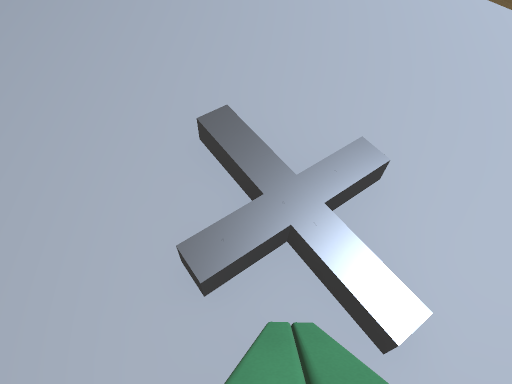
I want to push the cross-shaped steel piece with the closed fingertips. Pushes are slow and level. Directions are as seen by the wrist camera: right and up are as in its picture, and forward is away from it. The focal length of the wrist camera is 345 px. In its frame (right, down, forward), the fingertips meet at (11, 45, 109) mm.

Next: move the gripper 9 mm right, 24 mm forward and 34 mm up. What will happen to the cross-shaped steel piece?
It slides, and turns counterclockwise by about 10° (seen from above).

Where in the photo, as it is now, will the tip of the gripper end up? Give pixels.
(306, 218)

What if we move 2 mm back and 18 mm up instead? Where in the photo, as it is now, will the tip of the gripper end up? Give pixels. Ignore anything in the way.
(290, 276)

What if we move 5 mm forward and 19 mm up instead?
(288, 269)

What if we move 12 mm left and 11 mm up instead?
(253, 297)
